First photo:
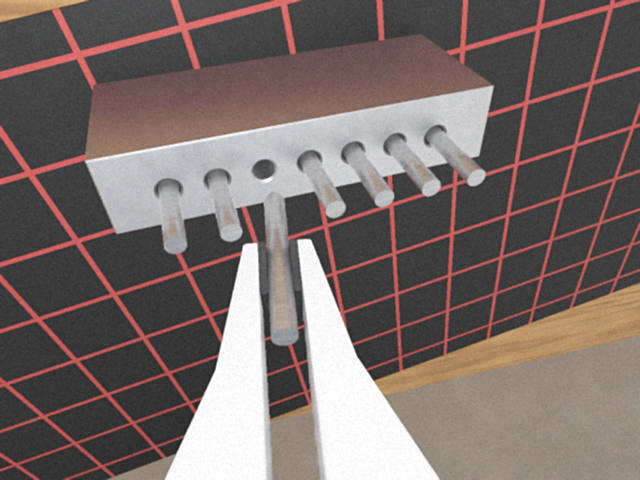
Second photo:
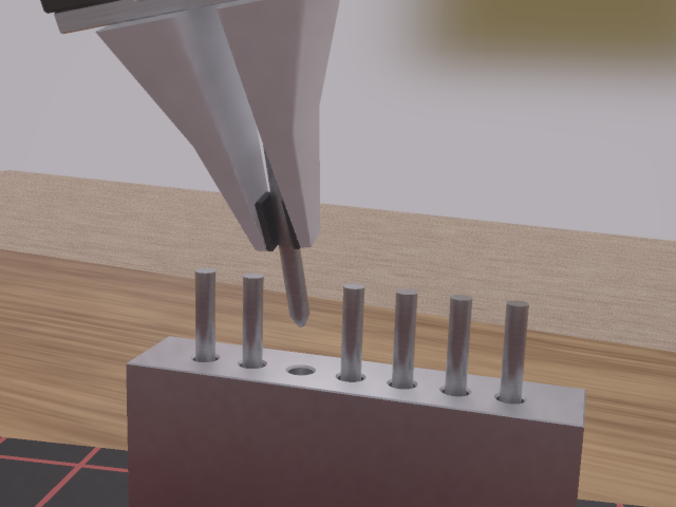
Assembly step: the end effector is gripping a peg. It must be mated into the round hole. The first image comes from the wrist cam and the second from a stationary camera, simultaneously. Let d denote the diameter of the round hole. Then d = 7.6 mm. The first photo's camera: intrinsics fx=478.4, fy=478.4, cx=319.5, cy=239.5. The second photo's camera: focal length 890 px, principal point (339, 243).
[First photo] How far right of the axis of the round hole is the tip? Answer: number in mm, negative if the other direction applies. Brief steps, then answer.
Tip at (273, 194), round hole at (264, 170)
Gap along the axis ≈ 13.5 mm
Pushed straight in, it lands at (264, 170)
Its miss has a component of 0.1 px left
Scale that way ≈ 3.08 px/mm
Offset = 0.1 / 3.08 = 0.0 mm
=> 0.0
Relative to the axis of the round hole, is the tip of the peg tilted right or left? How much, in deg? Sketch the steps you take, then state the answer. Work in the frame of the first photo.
Tip at (273, 194)
50 mm back along its center line: (283, 323)
If it were straight, that would be at (322, 315)
The difference has a component of 38.8 px left
At about 4.4 px/mm, that's 38.8 / 4.4 = 8.8 mm
Its back end leans asin(8.8 / 50) = 10° that way, so its tip points right
=> Right, 10 degrees
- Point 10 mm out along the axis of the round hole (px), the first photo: (271, 187)
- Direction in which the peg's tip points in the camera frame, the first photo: [-0.12, -0.66, 0.74]
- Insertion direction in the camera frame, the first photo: [-0.30, -0.63, 0.72]
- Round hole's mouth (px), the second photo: (300, 370)
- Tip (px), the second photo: (301, 326)
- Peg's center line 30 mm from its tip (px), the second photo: (286, 225)
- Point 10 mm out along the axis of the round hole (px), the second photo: (301, 337)
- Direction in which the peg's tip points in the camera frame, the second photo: [0.14, 0.98, 0.16]
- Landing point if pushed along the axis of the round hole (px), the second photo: (300, 370)
